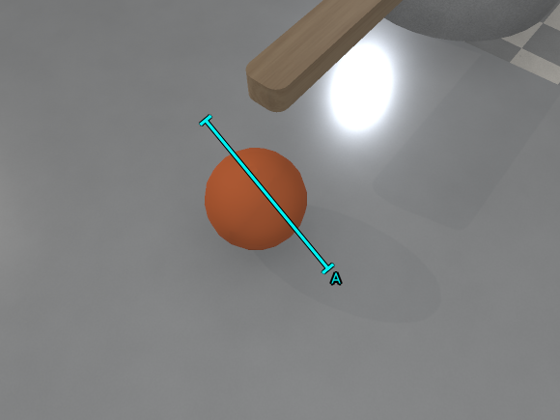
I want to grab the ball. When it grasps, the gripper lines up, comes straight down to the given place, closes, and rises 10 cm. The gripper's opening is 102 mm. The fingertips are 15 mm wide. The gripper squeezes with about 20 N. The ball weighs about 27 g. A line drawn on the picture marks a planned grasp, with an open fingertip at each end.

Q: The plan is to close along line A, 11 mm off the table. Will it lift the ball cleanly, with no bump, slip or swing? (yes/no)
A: yes
